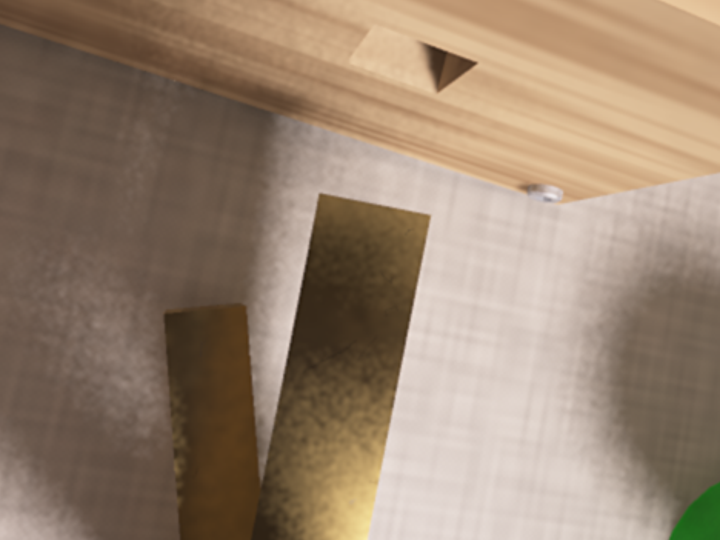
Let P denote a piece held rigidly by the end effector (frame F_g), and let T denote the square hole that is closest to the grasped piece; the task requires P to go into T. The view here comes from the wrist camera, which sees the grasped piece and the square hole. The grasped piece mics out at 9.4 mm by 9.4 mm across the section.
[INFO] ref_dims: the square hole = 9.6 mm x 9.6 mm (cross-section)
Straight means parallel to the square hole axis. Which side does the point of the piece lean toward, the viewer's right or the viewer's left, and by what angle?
The viewer's left, 3°
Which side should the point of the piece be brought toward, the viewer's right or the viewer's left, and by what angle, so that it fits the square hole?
The viewer's right, 3°
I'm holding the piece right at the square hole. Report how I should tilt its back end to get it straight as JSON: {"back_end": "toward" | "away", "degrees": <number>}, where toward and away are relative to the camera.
{"back_end": "toward", "degrees": 6}
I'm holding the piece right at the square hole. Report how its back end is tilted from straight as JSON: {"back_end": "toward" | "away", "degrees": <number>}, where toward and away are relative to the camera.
{"back_end": "away", "degrees": 6}
